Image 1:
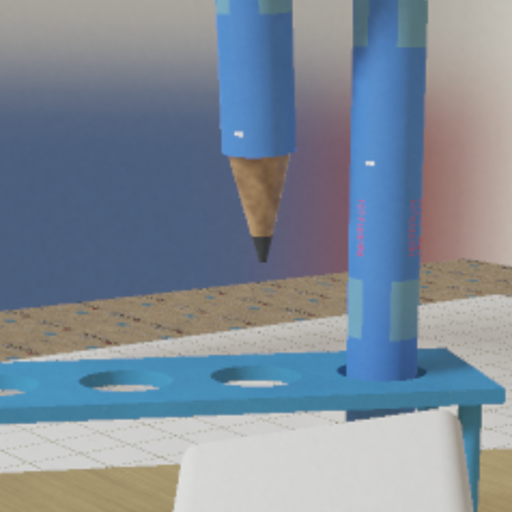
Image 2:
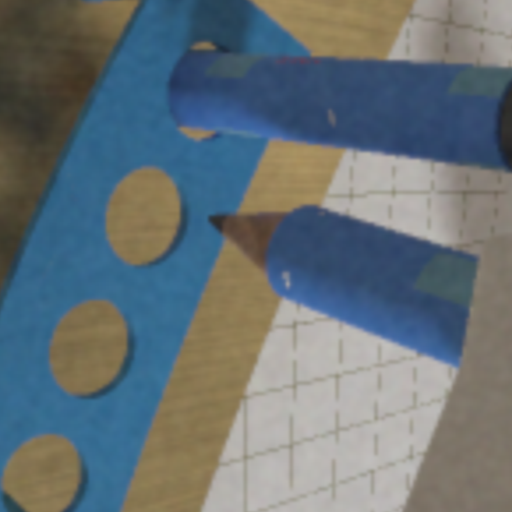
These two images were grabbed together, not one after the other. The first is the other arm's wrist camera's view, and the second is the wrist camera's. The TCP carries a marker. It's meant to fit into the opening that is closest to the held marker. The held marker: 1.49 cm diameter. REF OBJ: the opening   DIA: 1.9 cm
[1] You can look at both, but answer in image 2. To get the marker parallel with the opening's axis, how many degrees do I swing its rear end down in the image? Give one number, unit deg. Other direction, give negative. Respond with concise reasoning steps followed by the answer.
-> Leading end at (211, 219)
50 mm back along its center line: (444, 303)
If it were straight, that would be at (436, 275)
The difference has a component of 26.1 px down in the image
At about 7.58 px/mm, that's 26.1 / 7.58 = 3.4 mm
Its rear end leans asin(3.4 / 50) = 4° that way, so its leading end points up in the image
Answer: -4
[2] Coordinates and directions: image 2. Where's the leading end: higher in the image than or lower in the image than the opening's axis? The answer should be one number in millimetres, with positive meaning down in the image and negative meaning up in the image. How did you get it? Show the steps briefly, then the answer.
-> Leading end at (211, 219), opening at (148, 217)
Gap along the axis ≈ 23.2 mm
Pushed straight in, it lands at (140, 201)
Its miss has a component of 13.8 px up in the image
Scale that way ≈ 5.38 px/mm
Offset = 13.8 / 5.38 = 2.6 mm
Answer: -2.6
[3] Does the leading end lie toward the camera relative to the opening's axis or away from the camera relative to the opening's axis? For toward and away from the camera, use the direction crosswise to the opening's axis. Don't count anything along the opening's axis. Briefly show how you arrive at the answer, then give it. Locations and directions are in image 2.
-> Image 2: leading end at (211, 219), opening at (148, 217)
Image 1: leading end at (263, 261), opening at (256, 375)
Let g be the gap along the axis, d the offset away from image 2's camera, and s the offset downward in image 2
s ≈ -2.6 mm
In image 2 it looks 10.4 mm out along the axis: 0.55 g + 0.84 d + 0.01 s = 10.4
In image 1 it looks 23.4 mm out along the axis: 0.98 g - 0.21 d - 0.08 s = 23.4
Solving: g = 23.1 mm, d = -2.7 mm
Answer: toward
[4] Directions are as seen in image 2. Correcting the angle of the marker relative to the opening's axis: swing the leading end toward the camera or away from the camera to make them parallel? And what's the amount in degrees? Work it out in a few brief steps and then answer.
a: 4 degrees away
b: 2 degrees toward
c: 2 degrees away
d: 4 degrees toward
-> Leading end at (211, 219)
50 mm back along its center line: (444, 303)
If it were straight, that would be at (436, 275)
The difference has a component of 15.5 px away from the camera
At about 4.64 px/mm, that's 15.5 / 4.64 = 3.3 mm
Its rear end leans asin(3.3 / 50) = 4° that way, so its leading end points toward the camera
Answer: a
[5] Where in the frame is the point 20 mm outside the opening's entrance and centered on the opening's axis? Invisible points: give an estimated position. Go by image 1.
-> (256, 279)
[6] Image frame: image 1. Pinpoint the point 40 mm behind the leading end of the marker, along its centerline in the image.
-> (256, 62)
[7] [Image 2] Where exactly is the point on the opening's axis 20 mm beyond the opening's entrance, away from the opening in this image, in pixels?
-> (208, 234)
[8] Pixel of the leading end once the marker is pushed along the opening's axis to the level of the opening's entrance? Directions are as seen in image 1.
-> (262, 372)
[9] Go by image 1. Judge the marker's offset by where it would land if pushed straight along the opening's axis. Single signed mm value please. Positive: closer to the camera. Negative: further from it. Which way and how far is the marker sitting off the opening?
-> -3.4
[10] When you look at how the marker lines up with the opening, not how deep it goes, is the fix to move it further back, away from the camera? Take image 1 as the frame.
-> No
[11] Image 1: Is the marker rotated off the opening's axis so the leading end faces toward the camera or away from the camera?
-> away
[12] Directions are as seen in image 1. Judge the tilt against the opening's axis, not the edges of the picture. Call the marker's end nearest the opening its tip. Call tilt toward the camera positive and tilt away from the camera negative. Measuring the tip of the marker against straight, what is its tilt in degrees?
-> -5°
